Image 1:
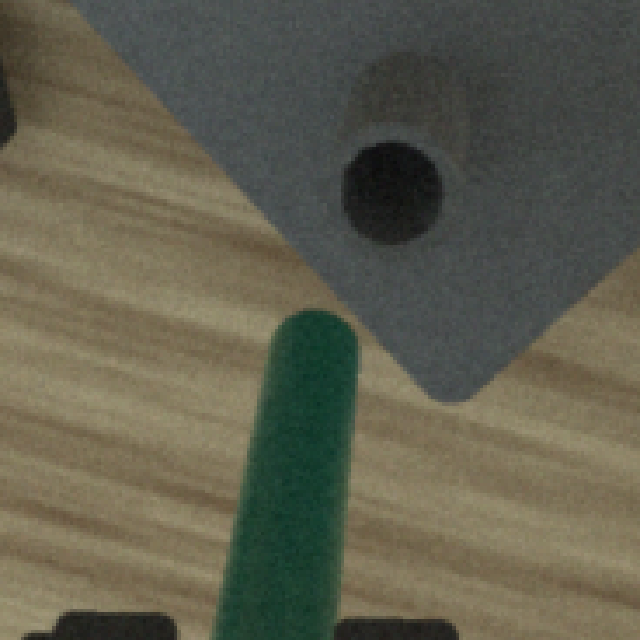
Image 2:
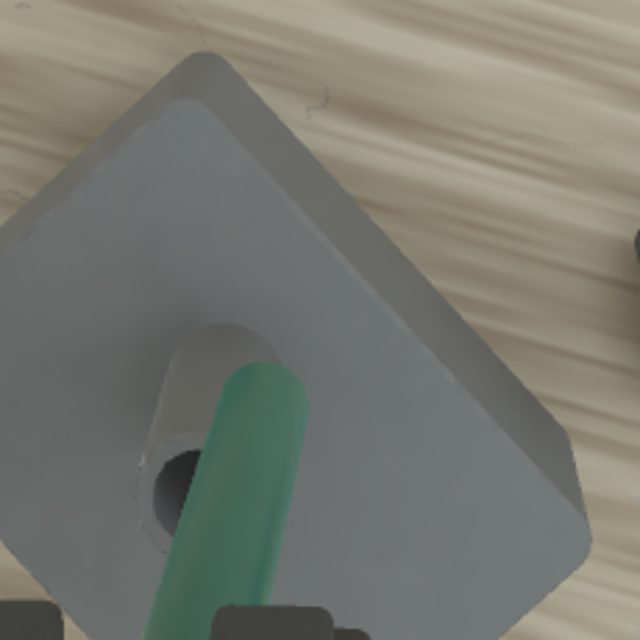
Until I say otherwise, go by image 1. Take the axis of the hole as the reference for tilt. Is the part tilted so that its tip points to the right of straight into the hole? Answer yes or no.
no
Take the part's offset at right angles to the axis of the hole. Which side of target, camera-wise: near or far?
Far.
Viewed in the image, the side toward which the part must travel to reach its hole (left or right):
Right
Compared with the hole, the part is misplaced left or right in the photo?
Left
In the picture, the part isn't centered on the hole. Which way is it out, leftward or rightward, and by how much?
Leftward, 3.6 mm
